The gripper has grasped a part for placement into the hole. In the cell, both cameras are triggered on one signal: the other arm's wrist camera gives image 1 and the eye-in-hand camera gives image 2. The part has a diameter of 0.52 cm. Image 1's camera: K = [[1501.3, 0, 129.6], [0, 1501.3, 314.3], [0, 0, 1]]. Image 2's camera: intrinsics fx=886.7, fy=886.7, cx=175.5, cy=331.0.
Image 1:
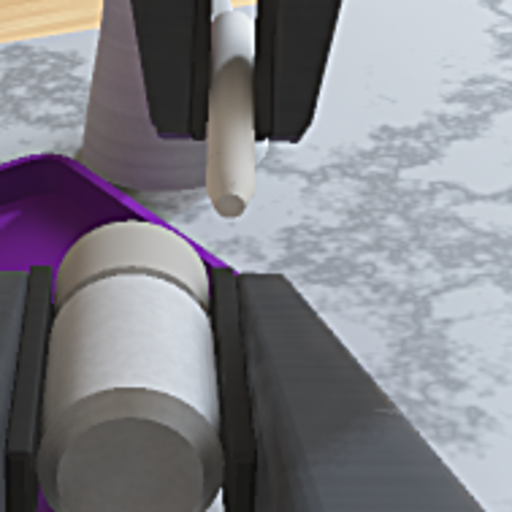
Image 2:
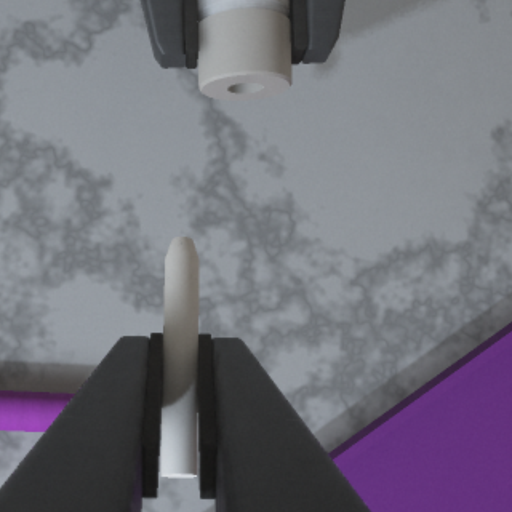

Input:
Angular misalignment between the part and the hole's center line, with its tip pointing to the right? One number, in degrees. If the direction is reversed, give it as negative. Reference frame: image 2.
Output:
2
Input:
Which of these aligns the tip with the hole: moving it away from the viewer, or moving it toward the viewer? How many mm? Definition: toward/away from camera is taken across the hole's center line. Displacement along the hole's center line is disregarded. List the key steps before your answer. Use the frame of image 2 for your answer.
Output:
Image 2: tip at (182, 240), hole at (245, 88)
Image 1: tip at (230, 206), hole at (131, 288)
Let g be the gap along the axis, d the offset away from image 2's camera, and s the offset to the right in image 2
s ≈ -10.4 mm
In image 2 it looks 21.8 mm out along the axis: 0.96 g + 0.28 d + 0.01 s = 21.8
In image 1 it looks 8.8 mm out along the axis: 0.46 g - 0.89 d + 0.04 s = 8.8
Solving: g = 22.5 mm, d = 1.2 mm
So: toward, 1.2 mm
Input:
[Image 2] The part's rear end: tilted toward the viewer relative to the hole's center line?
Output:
yes
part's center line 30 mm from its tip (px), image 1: (231, 53)
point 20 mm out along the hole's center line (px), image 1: (132, 200)
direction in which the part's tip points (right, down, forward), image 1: [-0.06, 0.67, -0.74]
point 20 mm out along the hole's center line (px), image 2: (250, 220)
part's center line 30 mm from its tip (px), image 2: (179, 436)
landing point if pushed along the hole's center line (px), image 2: (177, 93)
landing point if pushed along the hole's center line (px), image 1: (243, 305)
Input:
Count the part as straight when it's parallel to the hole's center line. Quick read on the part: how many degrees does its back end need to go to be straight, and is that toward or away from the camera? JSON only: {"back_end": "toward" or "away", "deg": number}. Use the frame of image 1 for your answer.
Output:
{"back_end": "away", "deg": 14}
